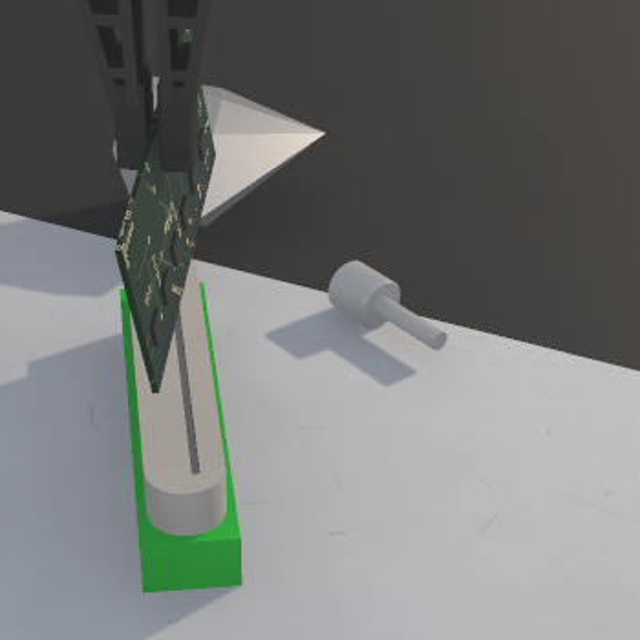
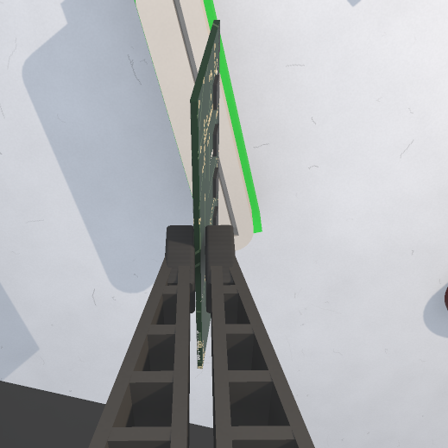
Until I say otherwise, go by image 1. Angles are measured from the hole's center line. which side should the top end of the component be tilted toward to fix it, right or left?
right
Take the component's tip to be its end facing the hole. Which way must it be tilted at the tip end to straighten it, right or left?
left
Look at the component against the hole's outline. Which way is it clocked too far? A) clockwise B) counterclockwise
A
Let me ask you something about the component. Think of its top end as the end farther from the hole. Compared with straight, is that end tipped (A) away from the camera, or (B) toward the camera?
B
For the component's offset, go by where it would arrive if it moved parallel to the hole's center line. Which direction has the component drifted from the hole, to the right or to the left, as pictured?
It has drifted to the right.
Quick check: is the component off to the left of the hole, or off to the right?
It's off to the right.
